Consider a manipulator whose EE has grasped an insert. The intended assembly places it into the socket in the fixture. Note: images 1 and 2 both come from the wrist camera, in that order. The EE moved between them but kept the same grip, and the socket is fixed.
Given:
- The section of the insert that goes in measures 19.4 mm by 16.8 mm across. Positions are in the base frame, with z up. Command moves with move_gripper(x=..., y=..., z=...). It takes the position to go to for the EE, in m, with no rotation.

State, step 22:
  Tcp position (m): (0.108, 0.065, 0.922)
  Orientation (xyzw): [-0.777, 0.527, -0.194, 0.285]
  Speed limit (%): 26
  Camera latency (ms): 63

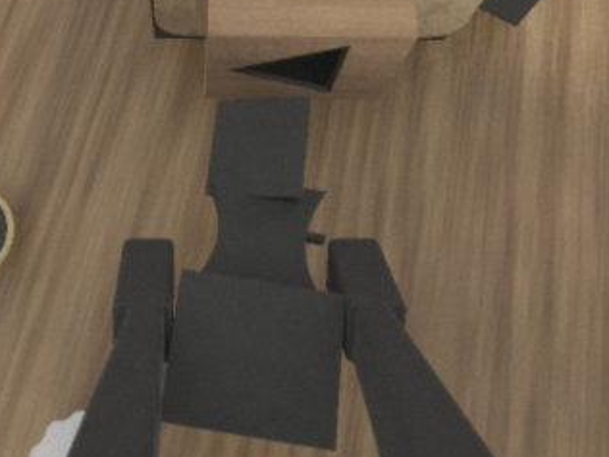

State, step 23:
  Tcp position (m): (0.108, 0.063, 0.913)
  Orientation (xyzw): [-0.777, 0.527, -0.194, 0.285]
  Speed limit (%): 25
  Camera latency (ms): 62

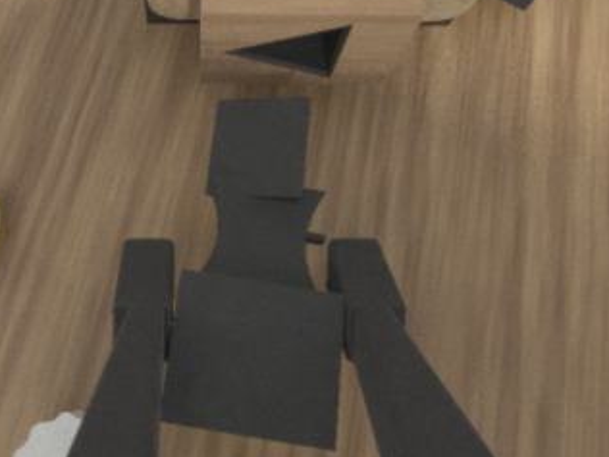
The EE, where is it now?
(0.108, 0.063, 0.913)
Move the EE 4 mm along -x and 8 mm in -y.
move_gripper(x=0.104, y=0.055, z=0.913)
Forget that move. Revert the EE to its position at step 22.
move_gripper(x=0.108, y=0.065, z=0.922)
